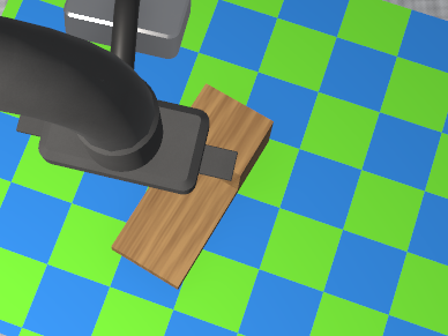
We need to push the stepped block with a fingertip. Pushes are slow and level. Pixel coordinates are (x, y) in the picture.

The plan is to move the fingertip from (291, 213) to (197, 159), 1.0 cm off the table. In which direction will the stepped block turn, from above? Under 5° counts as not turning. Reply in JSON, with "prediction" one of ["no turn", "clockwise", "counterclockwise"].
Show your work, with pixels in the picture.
In the picture, it goes mostly left.
The center of mass is at (208, 161).
The push's line passes through the center of mass.
Pushing left, through the center of mass, slides it with almost no turn.
Answer: {"prediction": "no turn"}
